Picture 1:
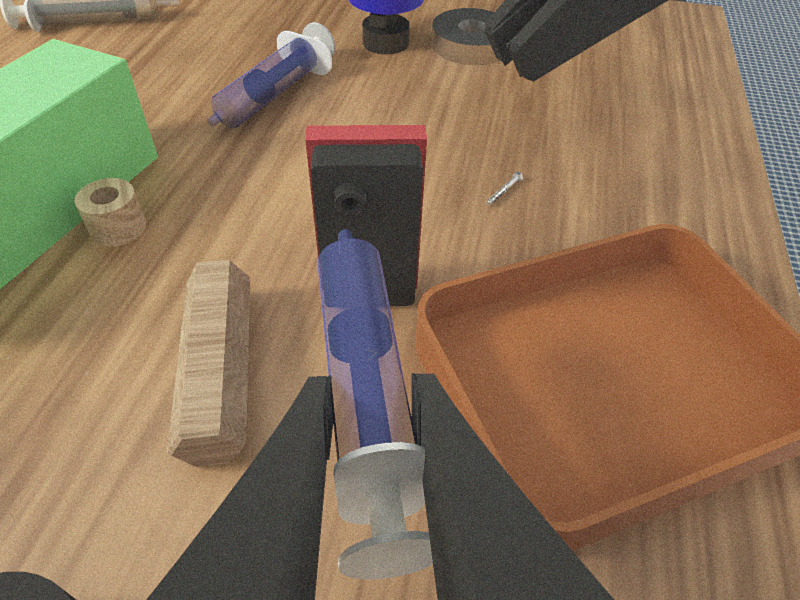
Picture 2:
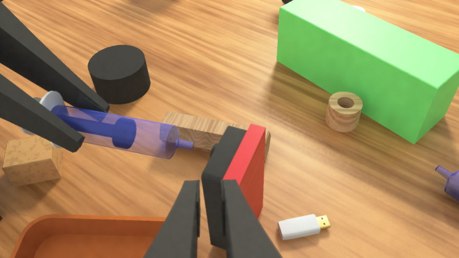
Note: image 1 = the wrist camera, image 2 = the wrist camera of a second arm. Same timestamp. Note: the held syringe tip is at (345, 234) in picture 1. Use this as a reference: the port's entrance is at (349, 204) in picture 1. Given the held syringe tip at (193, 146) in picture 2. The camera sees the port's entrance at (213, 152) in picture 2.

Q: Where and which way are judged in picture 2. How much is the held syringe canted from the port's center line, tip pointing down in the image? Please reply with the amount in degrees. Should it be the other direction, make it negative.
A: -5
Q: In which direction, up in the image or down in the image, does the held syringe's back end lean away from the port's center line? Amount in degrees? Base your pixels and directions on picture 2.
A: Down, 5 degrees
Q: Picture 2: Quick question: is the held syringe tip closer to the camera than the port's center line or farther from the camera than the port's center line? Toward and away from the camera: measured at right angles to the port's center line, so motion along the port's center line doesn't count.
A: Farther
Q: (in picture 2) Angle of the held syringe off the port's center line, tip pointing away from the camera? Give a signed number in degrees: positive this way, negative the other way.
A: 4
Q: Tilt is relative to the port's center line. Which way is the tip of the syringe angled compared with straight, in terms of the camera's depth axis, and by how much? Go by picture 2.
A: Away from the camera, 4°
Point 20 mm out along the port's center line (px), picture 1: (349, 248)
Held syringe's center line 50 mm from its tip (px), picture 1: (364, 367)
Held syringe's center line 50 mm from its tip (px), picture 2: (107, 130)
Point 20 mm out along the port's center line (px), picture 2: (178, 142)
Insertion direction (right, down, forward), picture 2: [0.93, 0.25, -0.28]
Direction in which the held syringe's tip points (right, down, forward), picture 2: [0.96, 0.17, -0.20]
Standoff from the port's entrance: 12.3 mm
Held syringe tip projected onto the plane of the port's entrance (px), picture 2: (214, 152)
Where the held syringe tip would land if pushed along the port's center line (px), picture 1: (345, 208)
